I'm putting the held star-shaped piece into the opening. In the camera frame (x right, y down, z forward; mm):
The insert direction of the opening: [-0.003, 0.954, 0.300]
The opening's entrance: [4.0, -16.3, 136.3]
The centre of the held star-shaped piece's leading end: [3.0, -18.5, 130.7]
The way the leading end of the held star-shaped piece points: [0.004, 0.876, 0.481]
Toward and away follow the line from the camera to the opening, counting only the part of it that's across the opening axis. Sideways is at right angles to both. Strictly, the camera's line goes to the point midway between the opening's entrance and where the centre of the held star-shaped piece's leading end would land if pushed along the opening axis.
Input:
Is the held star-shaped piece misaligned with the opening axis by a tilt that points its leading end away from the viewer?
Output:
yes
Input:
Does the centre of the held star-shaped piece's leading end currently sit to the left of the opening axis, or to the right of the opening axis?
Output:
left
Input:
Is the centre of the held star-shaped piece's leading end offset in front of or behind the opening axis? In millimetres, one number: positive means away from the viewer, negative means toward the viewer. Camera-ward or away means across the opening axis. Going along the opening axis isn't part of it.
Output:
-4.7
